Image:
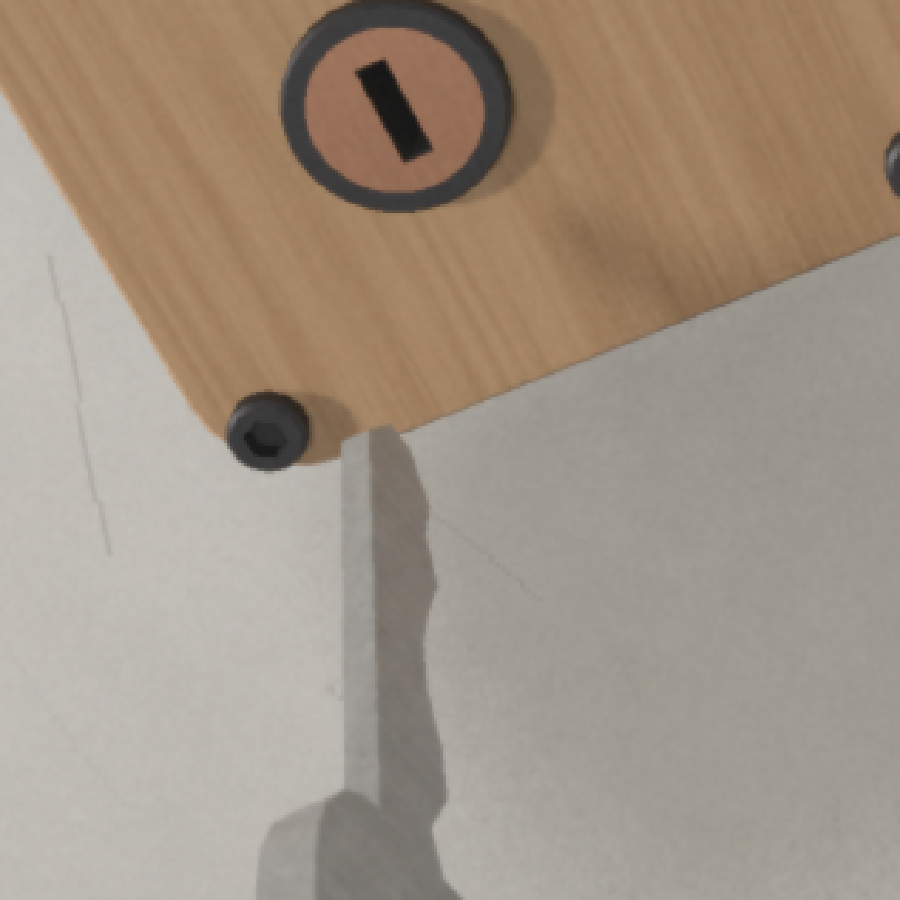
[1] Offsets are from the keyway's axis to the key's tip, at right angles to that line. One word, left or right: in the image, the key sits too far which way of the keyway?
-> right
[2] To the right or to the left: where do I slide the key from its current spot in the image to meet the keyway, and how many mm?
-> To the left, 5.0 mm
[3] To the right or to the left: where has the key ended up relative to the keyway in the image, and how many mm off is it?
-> To the right, 5.0 mm
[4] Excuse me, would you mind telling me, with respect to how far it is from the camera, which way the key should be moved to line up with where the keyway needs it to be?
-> Nearer the camera
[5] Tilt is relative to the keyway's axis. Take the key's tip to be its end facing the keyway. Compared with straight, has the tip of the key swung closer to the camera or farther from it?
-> closer
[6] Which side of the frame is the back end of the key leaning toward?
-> Right
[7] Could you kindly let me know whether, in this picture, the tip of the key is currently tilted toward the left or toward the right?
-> The tip is tilted toward the left.
